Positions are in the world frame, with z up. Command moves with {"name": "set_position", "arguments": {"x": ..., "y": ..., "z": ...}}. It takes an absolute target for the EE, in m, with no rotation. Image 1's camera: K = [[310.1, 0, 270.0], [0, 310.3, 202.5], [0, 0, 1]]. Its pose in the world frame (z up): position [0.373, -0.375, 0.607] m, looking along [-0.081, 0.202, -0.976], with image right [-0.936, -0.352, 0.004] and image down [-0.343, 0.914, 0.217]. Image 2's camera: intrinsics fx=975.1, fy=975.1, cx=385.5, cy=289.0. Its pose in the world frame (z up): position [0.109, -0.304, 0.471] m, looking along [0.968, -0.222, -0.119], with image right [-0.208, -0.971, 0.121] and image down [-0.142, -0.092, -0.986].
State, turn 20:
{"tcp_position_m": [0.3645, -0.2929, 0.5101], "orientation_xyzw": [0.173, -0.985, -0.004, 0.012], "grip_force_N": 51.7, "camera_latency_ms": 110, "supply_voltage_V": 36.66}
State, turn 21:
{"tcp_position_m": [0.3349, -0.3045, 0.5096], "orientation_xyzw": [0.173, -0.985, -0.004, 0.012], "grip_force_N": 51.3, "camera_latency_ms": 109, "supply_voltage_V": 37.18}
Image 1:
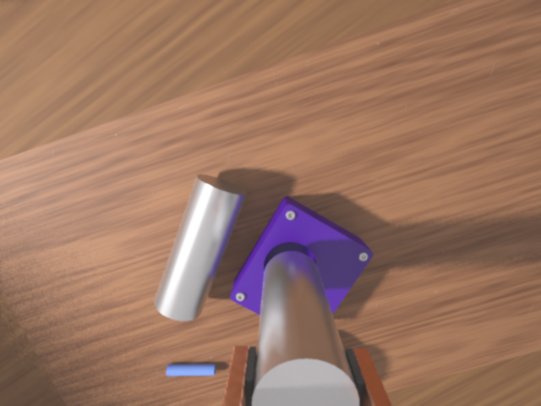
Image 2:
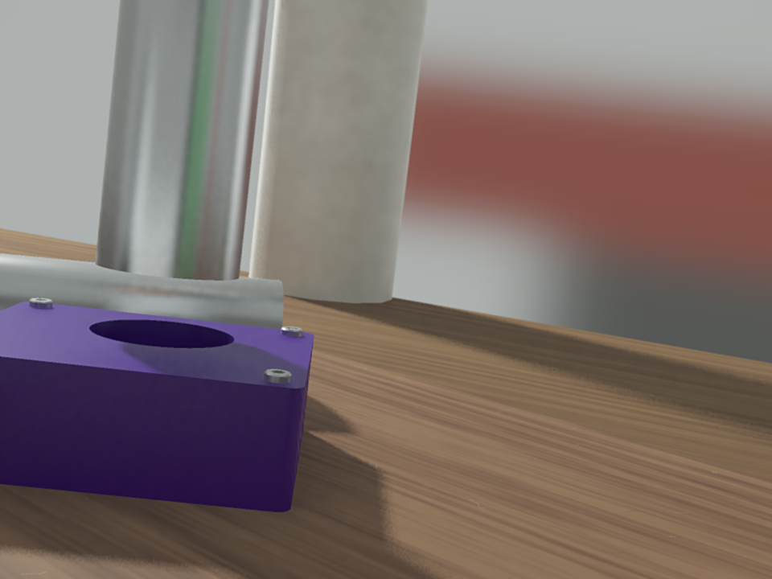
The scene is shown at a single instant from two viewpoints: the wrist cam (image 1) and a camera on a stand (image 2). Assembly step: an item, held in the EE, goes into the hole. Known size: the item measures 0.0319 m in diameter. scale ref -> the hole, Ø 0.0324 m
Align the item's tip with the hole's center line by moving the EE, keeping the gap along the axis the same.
{"name": "set_position", "arguments": {"x": 0.3349, "y": -0.3046, "z": 0.5096}}
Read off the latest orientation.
[0.173, -0.985, -0.004, 0.012]
